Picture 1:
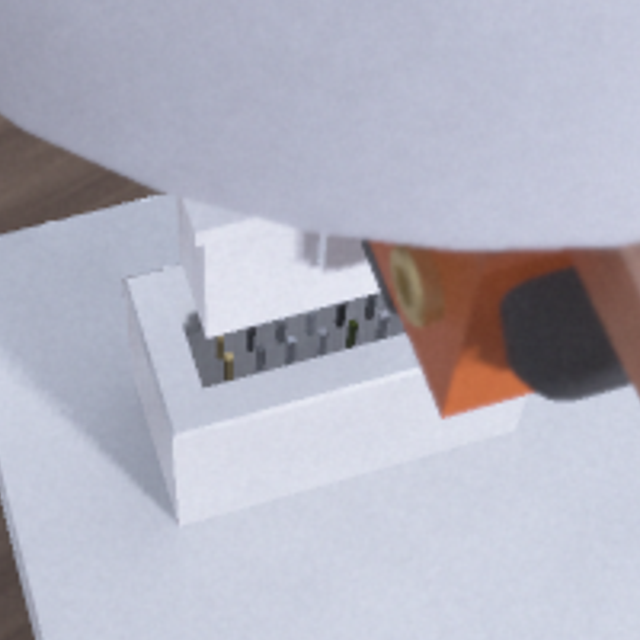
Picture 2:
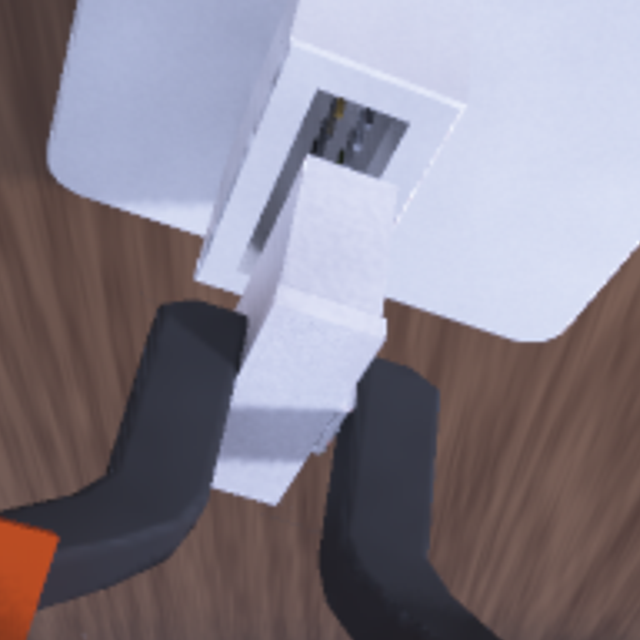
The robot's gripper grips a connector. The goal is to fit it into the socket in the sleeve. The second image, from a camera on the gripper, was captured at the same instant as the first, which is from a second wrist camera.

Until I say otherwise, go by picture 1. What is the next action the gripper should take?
It's lined up and straight, so push it straight in.
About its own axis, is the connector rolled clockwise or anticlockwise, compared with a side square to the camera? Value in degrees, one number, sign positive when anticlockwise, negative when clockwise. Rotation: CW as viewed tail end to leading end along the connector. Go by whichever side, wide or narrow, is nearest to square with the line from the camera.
25
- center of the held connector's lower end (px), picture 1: x=341, y=258
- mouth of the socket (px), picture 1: x=333, y=305
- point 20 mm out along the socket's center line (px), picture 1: x=347, y=185
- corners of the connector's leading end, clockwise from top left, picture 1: x=179, y=257, x=468, y=182, x=503, y=260, x=206, y=340
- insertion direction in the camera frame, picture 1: [0.00, 0.50, 0.87]
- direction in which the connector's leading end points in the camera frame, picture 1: [0.00, 0.50, 0.87]
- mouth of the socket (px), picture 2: x=316, y=203
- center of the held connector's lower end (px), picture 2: x=305, y=262
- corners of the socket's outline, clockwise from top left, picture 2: x=317, y=88, x=410, y=123, x=315, y=297, x=235, y=271
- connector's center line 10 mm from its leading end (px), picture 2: x=289, y=343
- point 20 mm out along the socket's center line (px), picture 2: x=285, y=359
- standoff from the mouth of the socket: 8.3 mm
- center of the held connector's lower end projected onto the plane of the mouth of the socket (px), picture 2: x=316, y=202
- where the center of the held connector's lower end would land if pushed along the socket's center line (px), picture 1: x=335, y=304
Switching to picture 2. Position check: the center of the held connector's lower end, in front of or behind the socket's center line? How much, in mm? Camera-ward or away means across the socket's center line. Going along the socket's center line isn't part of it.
0.2 mm in front
